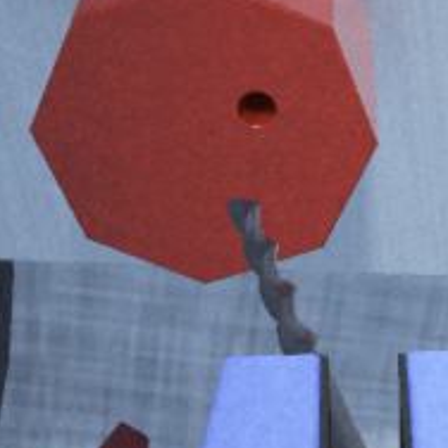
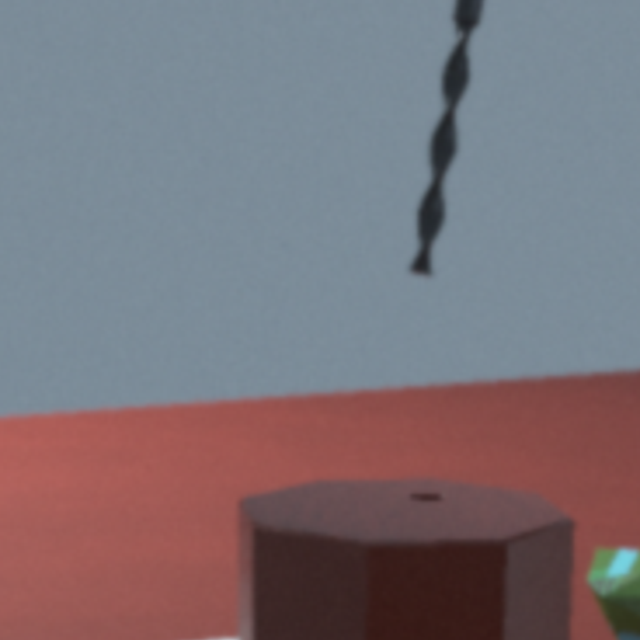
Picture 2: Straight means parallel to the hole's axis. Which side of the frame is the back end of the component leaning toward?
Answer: Right
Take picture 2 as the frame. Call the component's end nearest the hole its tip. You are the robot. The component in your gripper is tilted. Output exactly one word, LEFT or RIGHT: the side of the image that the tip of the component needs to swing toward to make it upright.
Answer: RIGHT
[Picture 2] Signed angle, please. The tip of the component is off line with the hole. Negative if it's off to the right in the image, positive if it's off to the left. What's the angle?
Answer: 9°
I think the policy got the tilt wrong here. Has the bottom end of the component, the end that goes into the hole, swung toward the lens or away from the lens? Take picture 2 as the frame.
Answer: toward
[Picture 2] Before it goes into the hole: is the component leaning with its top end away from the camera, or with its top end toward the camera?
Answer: away
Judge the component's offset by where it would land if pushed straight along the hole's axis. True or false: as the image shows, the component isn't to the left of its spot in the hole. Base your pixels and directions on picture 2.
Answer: False
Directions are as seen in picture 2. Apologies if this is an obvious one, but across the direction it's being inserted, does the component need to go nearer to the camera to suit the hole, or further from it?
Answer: nearer
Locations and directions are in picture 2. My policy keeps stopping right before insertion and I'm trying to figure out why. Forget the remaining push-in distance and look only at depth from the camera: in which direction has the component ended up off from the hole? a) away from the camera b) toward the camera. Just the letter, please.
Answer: a
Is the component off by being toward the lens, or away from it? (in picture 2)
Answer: Away from the lens, 2 mm.
